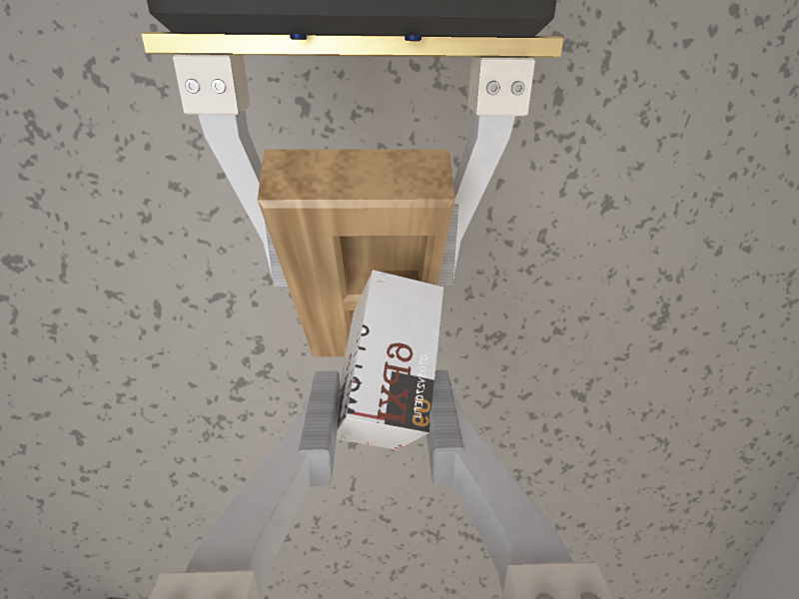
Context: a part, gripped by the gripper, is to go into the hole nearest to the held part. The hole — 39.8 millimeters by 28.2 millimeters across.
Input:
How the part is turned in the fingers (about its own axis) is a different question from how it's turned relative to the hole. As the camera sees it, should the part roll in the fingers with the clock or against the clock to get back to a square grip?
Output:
against the clock

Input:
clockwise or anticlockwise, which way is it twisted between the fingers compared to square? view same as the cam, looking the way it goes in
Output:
clockwise

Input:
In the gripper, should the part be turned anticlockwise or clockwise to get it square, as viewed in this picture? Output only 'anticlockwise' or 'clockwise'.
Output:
anticlockwise

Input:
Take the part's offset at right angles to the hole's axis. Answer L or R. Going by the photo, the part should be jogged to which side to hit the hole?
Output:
L

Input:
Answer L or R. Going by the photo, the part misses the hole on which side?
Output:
R

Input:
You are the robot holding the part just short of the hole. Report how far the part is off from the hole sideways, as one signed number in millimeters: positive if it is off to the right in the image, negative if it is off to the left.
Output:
+3.5 mm

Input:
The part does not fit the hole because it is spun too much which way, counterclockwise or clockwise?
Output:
clockwise

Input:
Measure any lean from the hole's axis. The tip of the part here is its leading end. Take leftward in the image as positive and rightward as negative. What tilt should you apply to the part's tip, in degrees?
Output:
9°

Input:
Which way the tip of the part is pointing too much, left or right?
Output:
It points too much to the right.
